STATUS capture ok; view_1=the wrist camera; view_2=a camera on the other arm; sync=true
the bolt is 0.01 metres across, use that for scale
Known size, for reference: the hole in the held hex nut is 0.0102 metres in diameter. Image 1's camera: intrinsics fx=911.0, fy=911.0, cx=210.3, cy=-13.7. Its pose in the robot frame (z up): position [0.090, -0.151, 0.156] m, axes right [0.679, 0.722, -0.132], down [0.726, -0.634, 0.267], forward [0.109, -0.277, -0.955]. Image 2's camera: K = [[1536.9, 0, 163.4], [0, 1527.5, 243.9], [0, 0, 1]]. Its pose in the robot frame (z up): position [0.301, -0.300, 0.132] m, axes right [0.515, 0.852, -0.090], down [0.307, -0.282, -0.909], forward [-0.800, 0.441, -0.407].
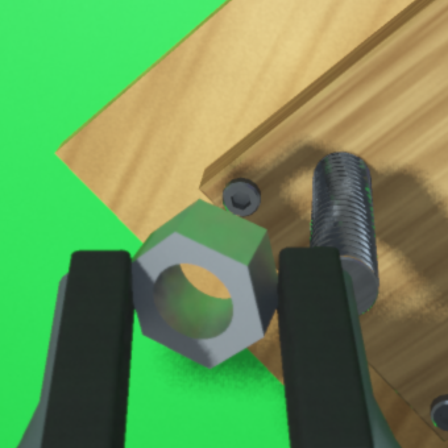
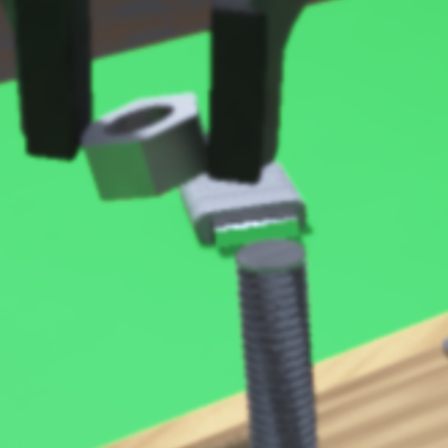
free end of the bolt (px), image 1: (343, 288)
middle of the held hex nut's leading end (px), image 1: (216, 262)
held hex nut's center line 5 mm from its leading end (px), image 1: (202, 285)
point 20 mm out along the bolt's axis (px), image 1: (344, 390)
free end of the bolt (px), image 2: (270, 253)
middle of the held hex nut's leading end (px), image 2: (157, 175)
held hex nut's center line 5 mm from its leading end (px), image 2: (146, 142)
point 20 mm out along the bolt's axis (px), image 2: (260, 111)
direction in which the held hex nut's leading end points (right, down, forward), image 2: [0.29, 0.88, 0.37]
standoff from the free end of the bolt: 8.1 mm
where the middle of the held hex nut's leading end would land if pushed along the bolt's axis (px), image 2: (162, 229)
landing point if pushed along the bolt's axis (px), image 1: (223, 229)
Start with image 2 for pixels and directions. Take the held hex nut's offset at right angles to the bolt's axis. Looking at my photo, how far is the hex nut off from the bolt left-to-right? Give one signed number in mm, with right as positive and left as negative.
-14.4 mm
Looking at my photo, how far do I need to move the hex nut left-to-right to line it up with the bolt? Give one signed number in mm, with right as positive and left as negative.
+14.4 mm
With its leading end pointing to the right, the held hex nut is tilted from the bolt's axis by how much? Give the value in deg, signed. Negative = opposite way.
+12
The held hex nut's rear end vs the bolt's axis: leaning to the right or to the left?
left
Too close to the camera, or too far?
Too far.
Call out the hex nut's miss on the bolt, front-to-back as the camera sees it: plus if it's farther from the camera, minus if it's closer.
+11.0 mm
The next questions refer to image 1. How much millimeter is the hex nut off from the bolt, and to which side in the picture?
16.9 mm to the left
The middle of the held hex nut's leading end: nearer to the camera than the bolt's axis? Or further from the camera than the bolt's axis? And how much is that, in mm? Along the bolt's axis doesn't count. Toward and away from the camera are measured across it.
nearer, 6.6 mm
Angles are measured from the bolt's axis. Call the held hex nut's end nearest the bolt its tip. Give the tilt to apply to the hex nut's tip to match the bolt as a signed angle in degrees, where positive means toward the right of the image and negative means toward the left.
-12°
